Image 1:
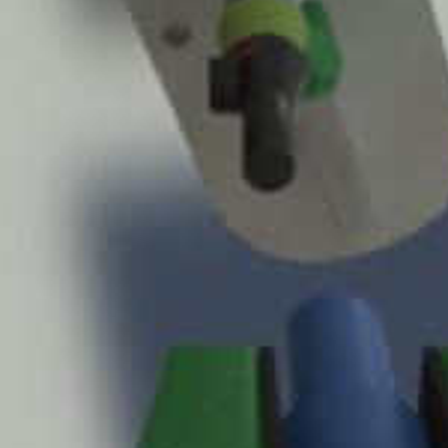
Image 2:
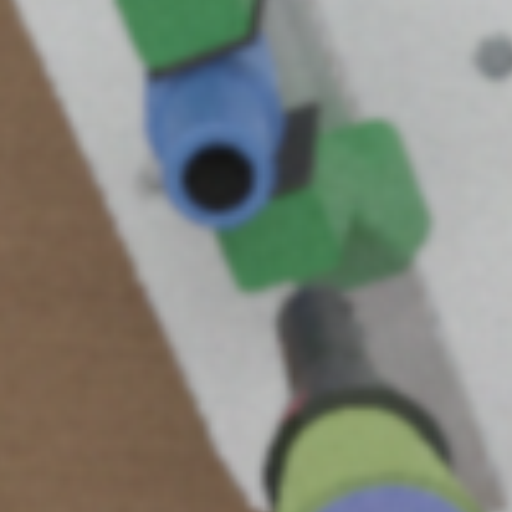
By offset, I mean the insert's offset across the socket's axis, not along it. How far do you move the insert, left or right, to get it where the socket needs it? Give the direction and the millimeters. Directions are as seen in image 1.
4.0 mm right
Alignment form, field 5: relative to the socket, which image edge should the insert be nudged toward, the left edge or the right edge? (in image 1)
Right edge
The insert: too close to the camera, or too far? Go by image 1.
Too close
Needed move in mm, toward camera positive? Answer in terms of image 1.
-4.9 mm
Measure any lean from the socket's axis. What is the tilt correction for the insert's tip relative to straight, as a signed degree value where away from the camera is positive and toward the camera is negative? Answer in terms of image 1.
-2°
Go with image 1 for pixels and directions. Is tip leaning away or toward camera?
away
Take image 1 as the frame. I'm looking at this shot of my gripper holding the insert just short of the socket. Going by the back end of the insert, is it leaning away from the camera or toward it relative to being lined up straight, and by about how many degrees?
Toward the camera, 2°
